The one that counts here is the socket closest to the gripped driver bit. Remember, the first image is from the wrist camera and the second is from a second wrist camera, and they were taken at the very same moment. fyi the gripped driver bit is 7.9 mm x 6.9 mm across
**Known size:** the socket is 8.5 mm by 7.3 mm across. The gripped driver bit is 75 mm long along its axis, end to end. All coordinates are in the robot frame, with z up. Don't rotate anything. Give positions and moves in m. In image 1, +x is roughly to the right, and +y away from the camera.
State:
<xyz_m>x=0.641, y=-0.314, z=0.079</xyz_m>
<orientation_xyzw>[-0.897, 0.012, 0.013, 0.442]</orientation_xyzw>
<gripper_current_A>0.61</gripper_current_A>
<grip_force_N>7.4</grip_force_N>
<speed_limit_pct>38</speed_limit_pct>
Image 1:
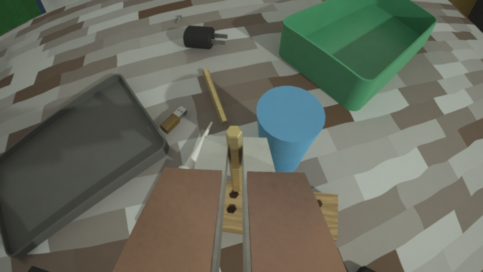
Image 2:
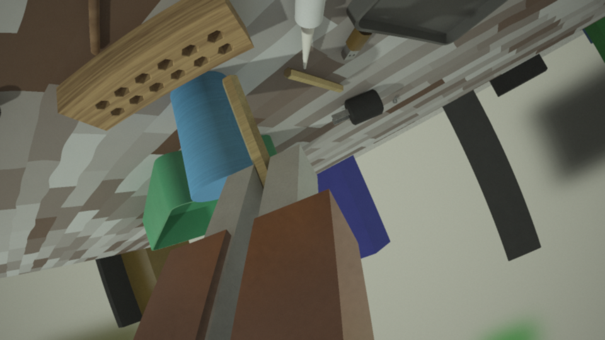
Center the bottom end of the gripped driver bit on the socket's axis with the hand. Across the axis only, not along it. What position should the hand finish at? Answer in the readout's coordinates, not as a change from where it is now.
x=0.638, y=-0.313, z=0.079

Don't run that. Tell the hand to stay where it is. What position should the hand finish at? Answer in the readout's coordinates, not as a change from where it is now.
x=0.641, y=-0.314, z=0.079
